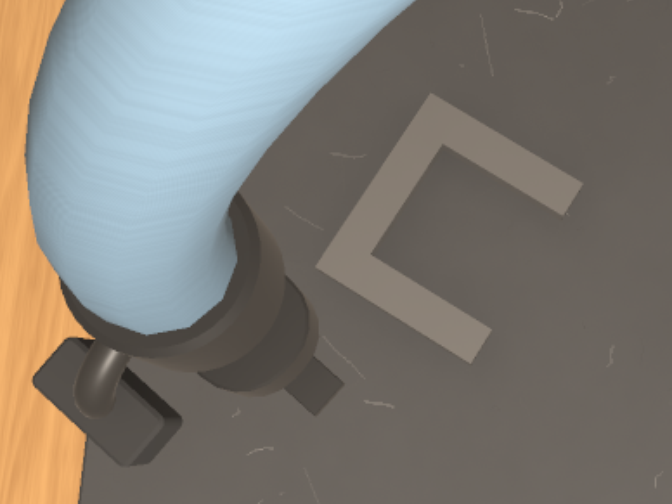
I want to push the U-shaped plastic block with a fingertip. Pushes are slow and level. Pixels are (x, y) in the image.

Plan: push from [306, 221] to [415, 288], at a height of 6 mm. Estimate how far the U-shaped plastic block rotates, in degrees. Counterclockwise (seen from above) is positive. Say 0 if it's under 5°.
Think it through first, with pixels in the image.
In the image, it goes mostly right.
The center of mass is at [434, 217].
The push's line passes below the center of mass.
Pushing right, below the center of mass, turns it counterclockwise.
Answer: 32
